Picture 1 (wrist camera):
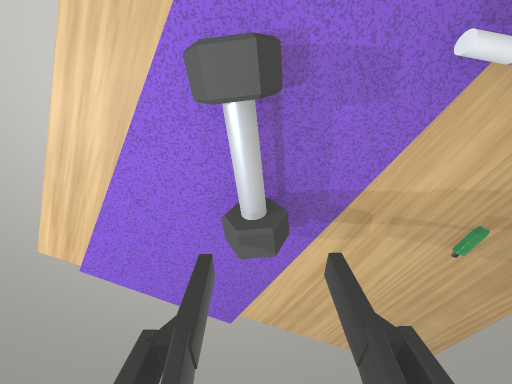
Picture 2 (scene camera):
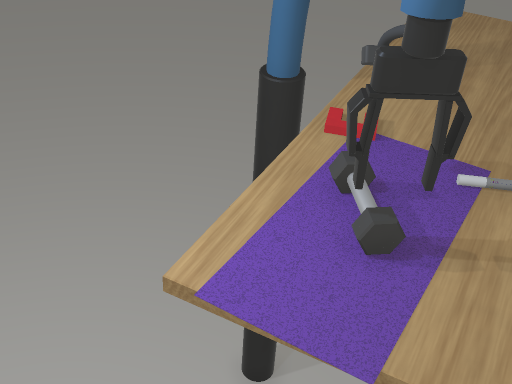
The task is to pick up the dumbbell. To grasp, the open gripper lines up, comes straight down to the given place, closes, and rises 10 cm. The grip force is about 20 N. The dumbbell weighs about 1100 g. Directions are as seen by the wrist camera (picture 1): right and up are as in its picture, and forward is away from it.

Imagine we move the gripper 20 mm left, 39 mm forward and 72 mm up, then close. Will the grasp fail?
No.
